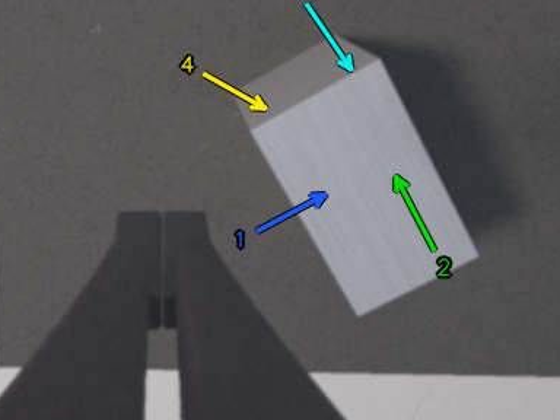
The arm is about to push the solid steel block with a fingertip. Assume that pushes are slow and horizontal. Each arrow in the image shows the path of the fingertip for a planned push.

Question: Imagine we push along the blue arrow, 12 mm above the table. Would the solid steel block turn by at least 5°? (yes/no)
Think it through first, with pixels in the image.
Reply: The push goes from [258, 230] to [324, 195].
In the image, it goes mostly right.
The center of mass is at [345, 168]. Projected to the push's height, it's at [333, 152].
The push's line passes below the center of mass.
Pushing right, below the center of mass, turns it counterclockwise.
Answer: yes
